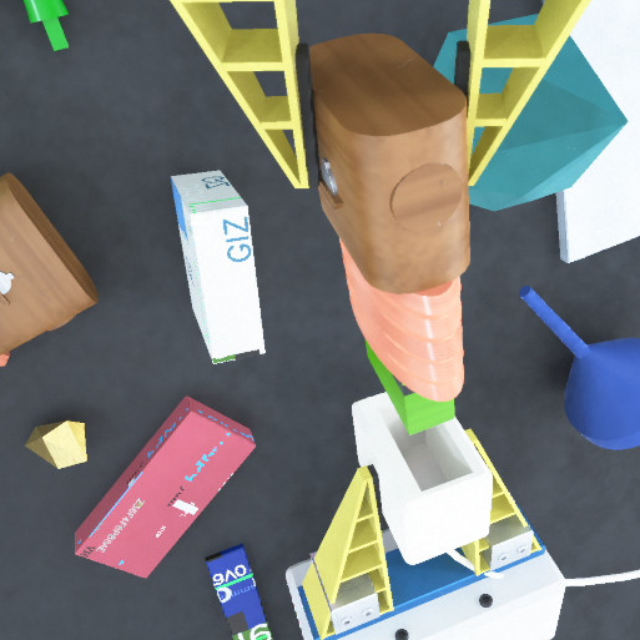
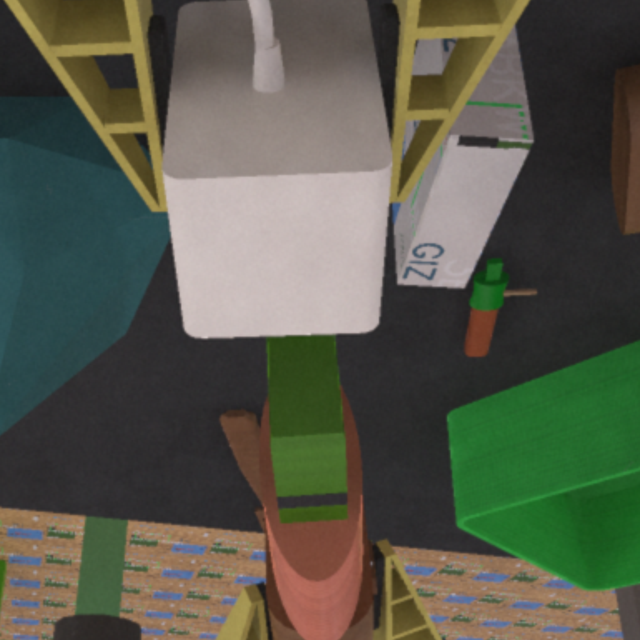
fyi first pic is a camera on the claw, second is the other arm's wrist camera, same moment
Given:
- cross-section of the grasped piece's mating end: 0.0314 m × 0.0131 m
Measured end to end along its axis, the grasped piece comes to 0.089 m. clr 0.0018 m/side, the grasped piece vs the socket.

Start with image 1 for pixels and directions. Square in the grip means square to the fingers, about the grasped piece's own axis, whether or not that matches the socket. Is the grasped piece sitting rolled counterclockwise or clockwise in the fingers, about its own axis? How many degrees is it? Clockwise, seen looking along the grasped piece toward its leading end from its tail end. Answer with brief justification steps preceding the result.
Across its leading end, its midline runs from (388, 396) to (430, 382)
Square in the fingers, that would run from (387, 390) to (431, 387)
So it's rolled about 21° counterclockwise
Answer: 21° counterclockwise
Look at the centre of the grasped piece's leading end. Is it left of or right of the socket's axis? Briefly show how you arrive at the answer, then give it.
Leading end at (409, 389), socket at (422, 438)
Gap along the axis ≈ 26.3 mm
Pushed straight in, it lands at (412, 449)
Its miss has a component of 11.0 px left
Scale that way ≈ 3.29 px/mm
Offset = 11.0 / 3.29 = 3.3 mm
Answer: left
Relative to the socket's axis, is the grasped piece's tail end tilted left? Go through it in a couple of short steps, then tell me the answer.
Leading end at (409, 389)
50 mm back along its center line: (392, 243)
If it were straight, that would be at (402, 240)
The difference has a component of 10.0 px left
At about 4.34 px/mm, that's 10.0 / 4.34 = 2.3 mm
Its tail end leans asin(2.3 / 50) = 3° that way, so its leading end points right
Answer: yes
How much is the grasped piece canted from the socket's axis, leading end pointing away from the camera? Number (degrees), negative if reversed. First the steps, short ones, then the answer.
If it were straight, the grasped piece would be seen about 43° from end-on
It's seen about 42° from end-on
Its tail end leans 43 - 42 = 1° closer to the camera, so its leading end points farther from the camera
Answer: 1
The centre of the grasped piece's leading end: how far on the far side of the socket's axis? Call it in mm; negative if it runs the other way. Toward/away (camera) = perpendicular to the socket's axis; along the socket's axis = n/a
-3.9
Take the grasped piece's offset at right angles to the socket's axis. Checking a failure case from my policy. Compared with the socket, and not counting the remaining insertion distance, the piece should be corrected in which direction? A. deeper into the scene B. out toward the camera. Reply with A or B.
A
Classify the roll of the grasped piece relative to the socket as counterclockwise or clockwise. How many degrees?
1° clockwise
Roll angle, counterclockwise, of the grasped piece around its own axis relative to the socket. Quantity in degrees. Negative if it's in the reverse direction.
-1
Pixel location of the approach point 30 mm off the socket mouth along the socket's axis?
(420, 369)
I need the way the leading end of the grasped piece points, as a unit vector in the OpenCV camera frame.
[0.11, 0.73, 0.67]
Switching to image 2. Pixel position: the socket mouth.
(274, 252)
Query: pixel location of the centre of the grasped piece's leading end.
(302, 372)
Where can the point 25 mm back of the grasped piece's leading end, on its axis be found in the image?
(309, 456)
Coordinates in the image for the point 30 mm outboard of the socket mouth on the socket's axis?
(278, 377)
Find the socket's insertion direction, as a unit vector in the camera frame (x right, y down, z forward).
[-0.06, -0.64, -0.76]
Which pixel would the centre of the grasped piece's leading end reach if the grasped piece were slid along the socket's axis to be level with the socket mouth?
(302, 261)
